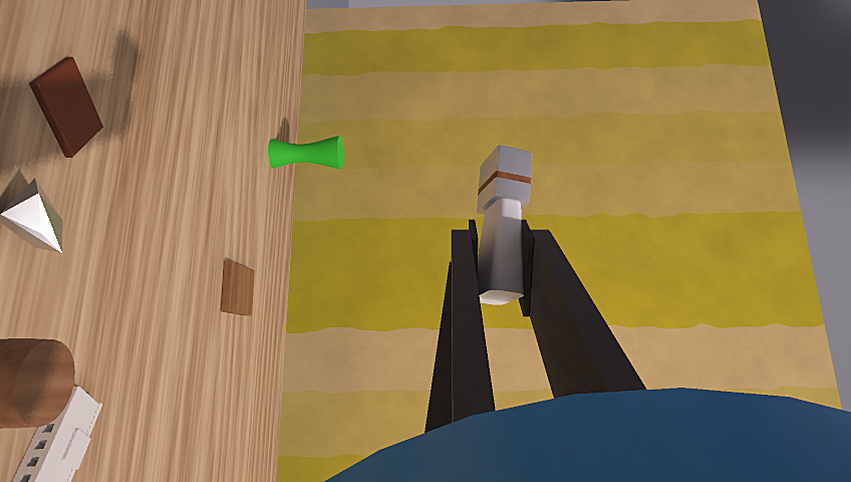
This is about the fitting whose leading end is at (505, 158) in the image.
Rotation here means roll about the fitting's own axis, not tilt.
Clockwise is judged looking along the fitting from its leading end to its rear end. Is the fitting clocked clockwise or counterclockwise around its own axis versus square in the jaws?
Counterclockwise

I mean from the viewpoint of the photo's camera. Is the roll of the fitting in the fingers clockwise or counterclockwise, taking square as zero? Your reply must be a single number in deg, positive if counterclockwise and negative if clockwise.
-16
